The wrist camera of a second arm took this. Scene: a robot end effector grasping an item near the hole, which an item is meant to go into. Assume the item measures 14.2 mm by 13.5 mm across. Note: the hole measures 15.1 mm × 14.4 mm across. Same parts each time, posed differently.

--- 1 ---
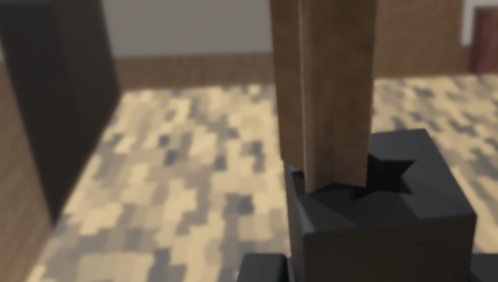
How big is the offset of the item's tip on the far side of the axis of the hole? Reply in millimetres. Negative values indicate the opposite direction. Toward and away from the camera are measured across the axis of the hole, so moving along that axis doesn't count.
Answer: 1.1
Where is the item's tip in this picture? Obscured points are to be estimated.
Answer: (328, 164)
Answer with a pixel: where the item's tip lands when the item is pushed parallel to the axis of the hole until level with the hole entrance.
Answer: (328, 169)

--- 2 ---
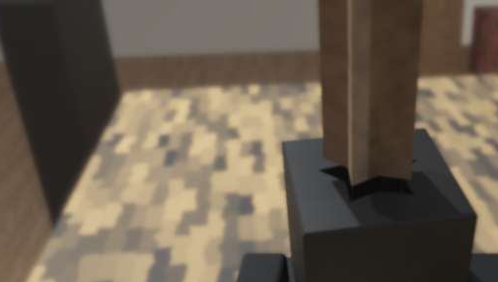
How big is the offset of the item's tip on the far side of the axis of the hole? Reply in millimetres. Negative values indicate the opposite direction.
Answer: 0.0
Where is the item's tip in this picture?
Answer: (372, 160)
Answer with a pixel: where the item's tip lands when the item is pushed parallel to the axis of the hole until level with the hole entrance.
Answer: (372, 173)

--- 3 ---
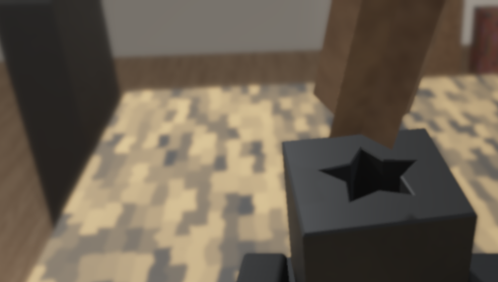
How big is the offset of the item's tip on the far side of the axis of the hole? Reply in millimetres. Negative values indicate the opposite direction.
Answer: -1.2
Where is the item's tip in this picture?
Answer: (361, 114)
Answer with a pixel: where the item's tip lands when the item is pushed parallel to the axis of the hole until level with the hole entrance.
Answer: (360, 177)

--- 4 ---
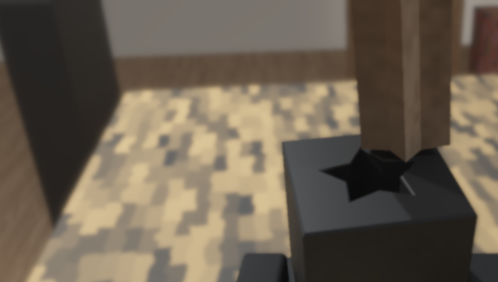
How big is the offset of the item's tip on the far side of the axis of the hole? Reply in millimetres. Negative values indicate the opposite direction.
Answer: 8.8
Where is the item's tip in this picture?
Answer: (405, 140)
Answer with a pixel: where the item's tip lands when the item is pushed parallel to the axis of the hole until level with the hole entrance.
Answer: (405, 145)

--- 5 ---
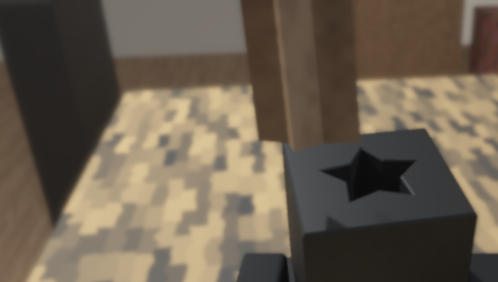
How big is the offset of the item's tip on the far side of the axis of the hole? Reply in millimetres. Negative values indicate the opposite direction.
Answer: -6.5
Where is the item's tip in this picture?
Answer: (314, 137)
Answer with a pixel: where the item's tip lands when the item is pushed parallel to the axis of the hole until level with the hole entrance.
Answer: (316, 198)

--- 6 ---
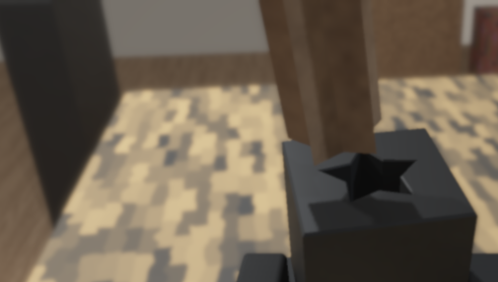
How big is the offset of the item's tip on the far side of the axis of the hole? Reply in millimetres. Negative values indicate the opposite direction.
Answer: -0.9
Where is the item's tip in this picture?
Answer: (337, 137)
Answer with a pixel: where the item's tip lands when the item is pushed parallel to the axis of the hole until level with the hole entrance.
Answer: (338, 176)

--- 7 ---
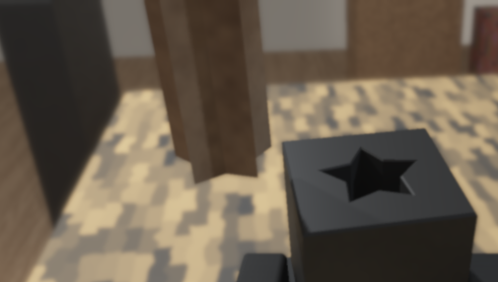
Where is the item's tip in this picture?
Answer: (225, 159)
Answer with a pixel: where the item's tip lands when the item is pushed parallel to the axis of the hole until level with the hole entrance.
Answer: (227, 177)

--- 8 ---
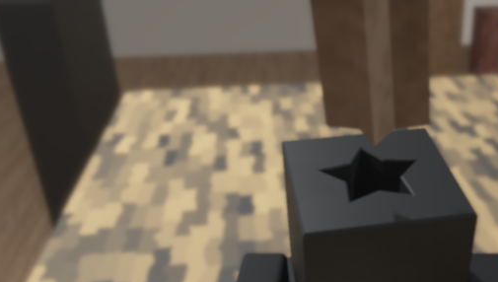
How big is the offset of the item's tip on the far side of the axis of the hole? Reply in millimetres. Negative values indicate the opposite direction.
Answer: -2.4
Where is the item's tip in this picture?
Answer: (379, 117)
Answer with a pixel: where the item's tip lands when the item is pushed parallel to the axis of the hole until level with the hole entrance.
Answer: (377, 182)
